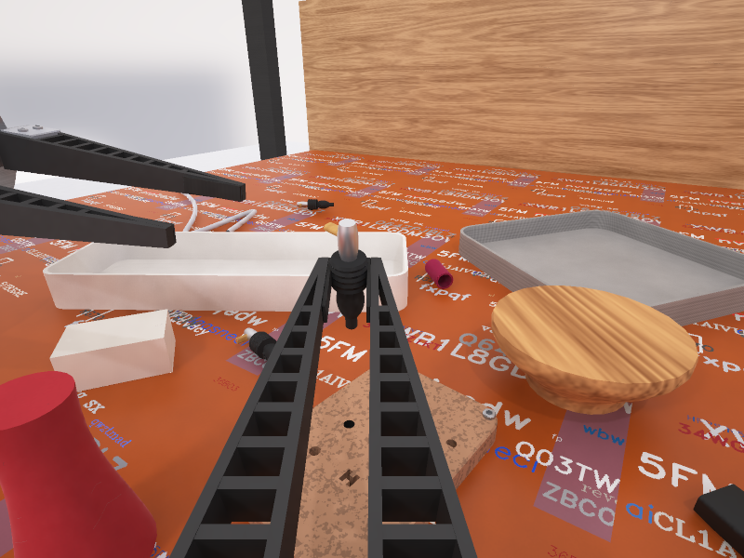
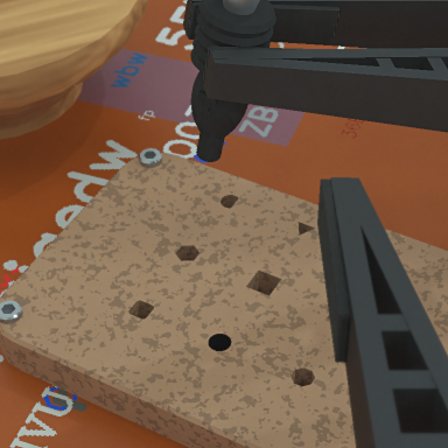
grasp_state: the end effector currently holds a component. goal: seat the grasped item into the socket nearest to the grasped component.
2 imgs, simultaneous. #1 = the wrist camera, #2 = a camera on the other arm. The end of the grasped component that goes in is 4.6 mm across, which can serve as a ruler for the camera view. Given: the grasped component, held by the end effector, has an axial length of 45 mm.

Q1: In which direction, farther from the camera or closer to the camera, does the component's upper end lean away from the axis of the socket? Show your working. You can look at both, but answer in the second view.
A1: If it were straight, the component would be seen about 50° from end-on
It's seen about 53° from end-on
Its upper end leans 53 - 50 = 3° farther from the camera, so its leading end points closer to the camera
=> Farther

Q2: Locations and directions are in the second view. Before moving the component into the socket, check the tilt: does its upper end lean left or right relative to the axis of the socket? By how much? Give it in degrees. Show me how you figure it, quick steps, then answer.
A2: Leading end at (208, 154)
30 mm back along its center line: (237, 13)
If it were straight, that would be at (201, 17)
The difference has a component of 36.1 px right
At about 5.99 px/mm, that's 36.1 / 5.99 = 6.0 mm
Its upper end leans asin(6.0 / 30) = 12° that way, so its leading end points left
=> Right, 12°

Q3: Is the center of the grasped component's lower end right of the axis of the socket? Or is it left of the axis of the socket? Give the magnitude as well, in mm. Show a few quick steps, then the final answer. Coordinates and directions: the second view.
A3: Leading end at (208, 154), socket at (219, 342)
Gap along the axis ≈ 49.5 mm
Pushed straight in, it lands at (216, 332)
Its miss has a component of 2.4 px left
Scale that way ≈ 4.73 px/mm
Offset = 2.4 / 4.73 = 0.5 mm
=> Left, 0.5 mm

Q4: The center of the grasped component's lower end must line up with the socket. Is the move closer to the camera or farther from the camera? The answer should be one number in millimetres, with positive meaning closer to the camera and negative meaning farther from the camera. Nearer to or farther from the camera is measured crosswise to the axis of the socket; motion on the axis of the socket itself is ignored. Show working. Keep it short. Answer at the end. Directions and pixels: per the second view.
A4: The second view: leading end at (208, 154), socket at (219, 342)
The first view: leading end at (351, 325), socket at (349, 424)
Let g be the gap along the axis, d the offset away from the second view's camera, and s the offset to the right in the second view
s ≈ -0.5 mm
In the second view it looks 34.4 mm out along the axis: 0.65 g + 0.76 d = 34.4
In the first view it looks 35.8 mm out along the axis: 0.73 g - 0.18 d - 0.66 s = 35.8
Solving: g = 49.3 mm, d = 3.1 mm
=> +3.1
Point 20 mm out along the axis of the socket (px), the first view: (347, 387)
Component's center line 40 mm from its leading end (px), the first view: (347, 235)
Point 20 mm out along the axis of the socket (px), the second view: (216, 276)
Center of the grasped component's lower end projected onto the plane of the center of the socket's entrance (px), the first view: (355, 424)
